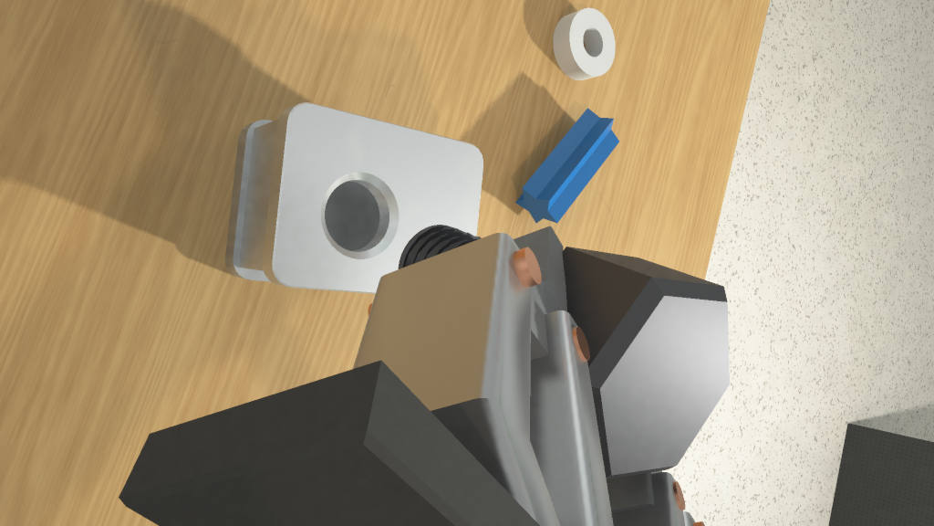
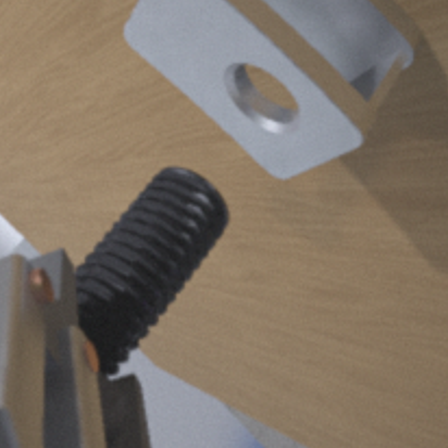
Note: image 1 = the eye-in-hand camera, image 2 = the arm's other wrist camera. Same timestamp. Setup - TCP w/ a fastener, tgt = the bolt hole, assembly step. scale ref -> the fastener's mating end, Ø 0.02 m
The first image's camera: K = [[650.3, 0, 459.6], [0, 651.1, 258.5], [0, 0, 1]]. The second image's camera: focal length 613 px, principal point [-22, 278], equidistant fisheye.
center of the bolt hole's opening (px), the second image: [261, 99]
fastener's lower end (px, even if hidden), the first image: [433, 265]
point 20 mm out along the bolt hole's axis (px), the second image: [220, 151]
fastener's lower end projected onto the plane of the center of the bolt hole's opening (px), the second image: [283, 84]
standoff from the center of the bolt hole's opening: 39 mm
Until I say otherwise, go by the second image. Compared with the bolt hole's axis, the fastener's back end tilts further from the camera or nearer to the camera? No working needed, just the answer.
nearer
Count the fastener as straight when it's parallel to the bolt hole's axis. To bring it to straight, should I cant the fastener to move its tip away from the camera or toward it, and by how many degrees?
Tip toward the camera, 13°
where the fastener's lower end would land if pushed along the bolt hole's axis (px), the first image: [355, 259]
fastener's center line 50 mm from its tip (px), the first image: [588, 344]
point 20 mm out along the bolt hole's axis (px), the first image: [398, 214]
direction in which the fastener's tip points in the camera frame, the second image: [0.66, -0.71, 0.27]
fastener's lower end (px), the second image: [192, 199]
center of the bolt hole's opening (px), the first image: [361, 215]
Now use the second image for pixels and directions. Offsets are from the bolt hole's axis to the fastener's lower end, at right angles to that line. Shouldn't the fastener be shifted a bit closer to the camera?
No
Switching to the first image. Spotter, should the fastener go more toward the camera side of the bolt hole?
No
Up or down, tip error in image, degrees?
Up 13°
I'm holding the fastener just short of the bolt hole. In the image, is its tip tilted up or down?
Up
